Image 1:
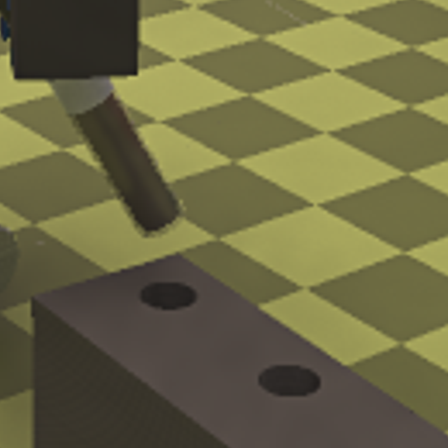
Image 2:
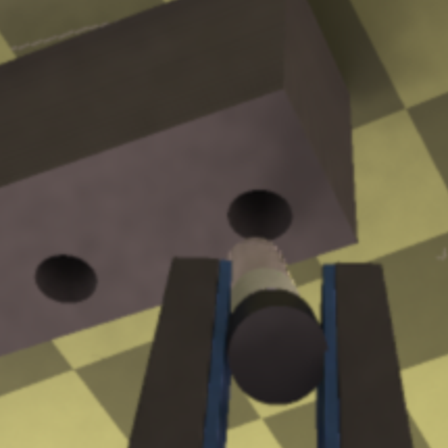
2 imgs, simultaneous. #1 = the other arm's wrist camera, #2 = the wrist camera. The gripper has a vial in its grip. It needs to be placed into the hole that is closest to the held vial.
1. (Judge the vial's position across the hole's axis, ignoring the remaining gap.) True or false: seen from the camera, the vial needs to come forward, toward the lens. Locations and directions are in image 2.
False
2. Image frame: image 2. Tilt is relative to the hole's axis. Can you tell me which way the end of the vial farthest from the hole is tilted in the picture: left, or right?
Right
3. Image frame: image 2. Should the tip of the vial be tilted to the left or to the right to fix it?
The tip should be tilted to the right.
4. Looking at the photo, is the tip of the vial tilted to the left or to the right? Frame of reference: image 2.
To the left.
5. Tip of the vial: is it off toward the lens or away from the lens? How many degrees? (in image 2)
Away from the lens, 29°
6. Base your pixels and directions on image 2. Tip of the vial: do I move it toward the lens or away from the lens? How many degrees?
Toward the lens, 29°
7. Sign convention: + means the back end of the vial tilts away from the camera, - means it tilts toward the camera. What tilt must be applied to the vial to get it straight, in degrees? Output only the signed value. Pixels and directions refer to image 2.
+29
